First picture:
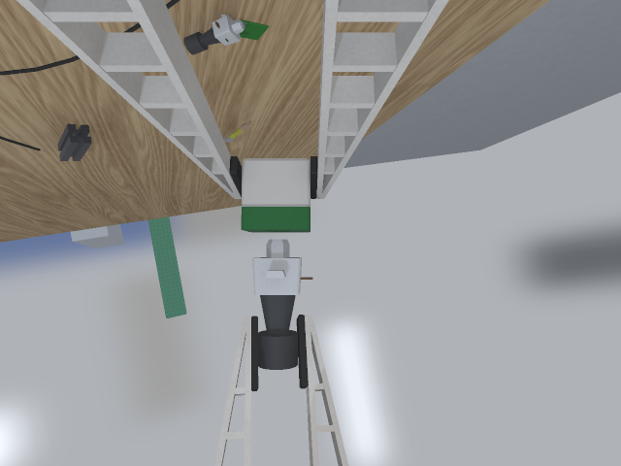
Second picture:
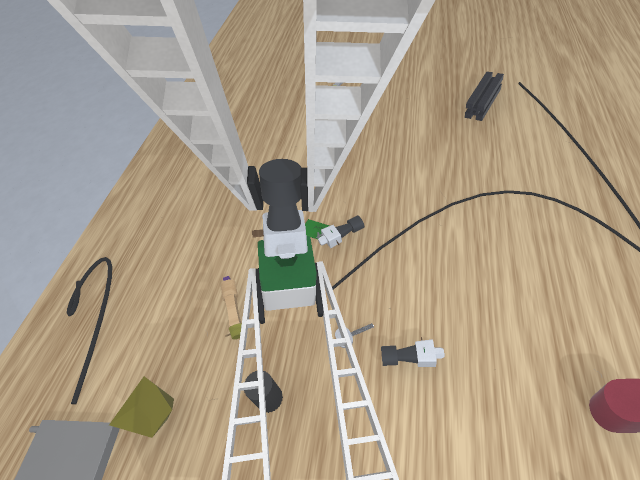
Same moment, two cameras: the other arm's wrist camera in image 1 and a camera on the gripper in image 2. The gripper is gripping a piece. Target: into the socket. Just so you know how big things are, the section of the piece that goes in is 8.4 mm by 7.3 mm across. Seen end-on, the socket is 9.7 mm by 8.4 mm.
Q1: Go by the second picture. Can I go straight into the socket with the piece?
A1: Yes. It's lined up and straight, so push it straight in.
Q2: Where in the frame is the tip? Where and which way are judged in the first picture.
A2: (278, 239)
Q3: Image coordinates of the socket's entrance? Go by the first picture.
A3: (278, 231)
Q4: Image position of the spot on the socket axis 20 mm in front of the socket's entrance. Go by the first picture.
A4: (277, 286)
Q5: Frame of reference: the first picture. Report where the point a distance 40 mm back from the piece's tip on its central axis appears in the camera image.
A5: (277, 352)
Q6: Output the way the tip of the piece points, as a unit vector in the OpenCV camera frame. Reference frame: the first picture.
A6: [0.00, -1.00, 0.04]
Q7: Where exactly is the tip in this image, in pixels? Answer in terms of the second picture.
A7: (285, 253)
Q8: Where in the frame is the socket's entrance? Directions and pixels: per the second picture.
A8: (286, 257)
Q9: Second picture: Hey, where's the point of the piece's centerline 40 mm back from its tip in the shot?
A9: (281, 180)
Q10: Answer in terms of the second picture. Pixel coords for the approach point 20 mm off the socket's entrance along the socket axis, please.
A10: (284, 225)
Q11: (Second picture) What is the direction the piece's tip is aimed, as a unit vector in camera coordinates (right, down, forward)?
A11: [-0.03, 0.64, 0.77]
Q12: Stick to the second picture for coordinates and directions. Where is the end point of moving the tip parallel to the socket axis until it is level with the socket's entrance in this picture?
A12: (286, 257)
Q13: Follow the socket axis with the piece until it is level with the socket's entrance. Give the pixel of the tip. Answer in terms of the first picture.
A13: (278, 231)
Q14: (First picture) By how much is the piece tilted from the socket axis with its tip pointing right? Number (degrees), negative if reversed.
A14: 0
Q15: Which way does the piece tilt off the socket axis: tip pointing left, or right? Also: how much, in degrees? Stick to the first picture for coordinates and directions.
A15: 0 deg
